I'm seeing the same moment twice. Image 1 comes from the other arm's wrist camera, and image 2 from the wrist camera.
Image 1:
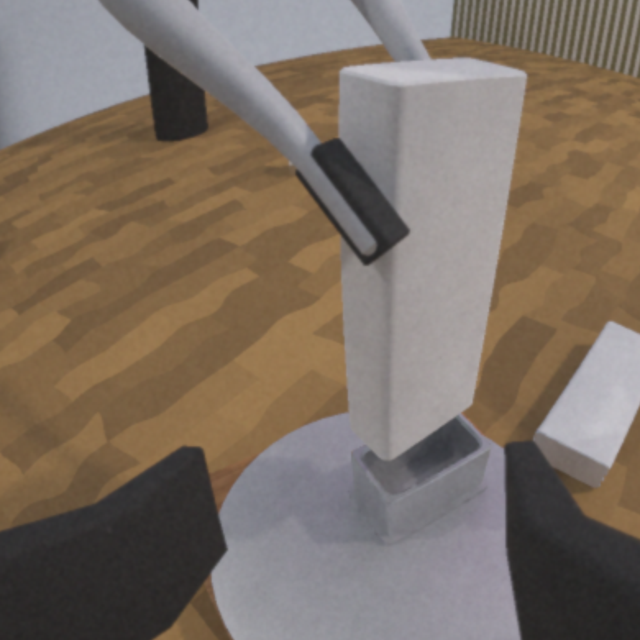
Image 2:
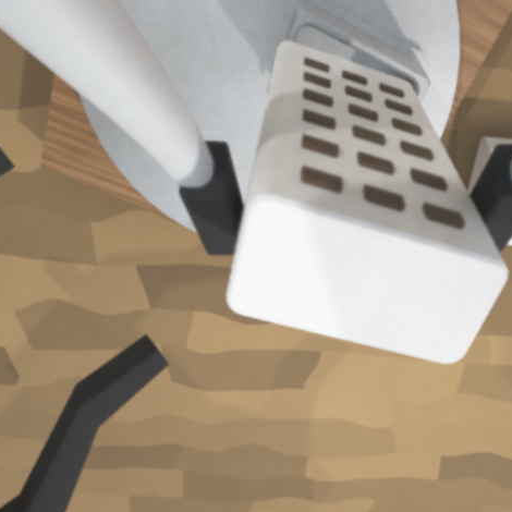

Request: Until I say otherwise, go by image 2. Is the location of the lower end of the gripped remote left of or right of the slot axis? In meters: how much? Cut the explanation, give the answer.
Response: Left, 0.003 m

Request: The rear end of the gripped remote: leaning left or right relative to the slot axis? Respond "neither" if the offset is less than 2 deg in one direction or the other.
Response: neither

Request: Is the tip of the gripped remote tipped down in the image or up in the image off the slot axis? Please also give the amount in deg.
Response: 0 deg

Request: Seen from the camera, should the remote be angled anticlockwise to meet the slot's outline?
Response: No

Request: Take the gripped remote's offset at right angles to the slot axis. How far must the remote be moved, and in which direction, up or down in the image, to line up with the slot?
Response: 2 mm down

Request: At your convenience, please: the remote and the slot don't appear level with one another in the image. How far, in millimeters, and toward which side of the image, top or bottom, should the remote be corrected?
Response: Toward the bottom, 2 mm

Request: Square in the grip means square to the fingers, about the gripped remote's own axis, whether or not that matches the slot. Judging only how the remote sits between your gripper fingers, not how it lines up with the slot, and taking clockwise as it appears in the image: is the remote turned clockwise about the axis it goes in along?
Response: Yes

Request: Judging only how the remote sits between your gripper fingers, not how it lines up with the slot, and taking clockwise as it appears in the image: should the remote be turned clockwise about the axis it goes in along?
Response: No
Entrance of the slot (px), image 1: [422, 449]
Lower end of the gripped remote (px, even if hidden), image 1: [412, 414]
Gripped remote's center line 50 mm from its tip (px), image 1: [424, 247]
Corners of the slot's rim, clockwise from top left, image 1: [359, 453], [449, 409], [483, 444], [390, 495]
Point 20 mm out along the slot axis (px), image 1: [426, 404]
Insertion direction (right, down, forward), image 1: [-0.09, 0.78, 0.62]
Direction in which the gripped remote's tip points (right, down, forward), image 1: [-0.09, 0.79, 0.61]
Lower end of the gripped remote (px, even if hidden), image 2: [338, 97]
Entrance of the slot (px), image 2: [348, 88]
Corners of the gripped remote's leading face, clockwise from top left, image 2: [281, 40], [412, 85], [389, 149], [265, 109]
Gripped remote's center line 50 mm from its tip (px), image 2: [350, 179]
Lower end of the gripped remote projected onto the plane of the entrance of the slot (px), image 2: [336, 78]
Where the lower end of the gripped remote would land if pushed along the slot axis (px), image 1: [410, 453]
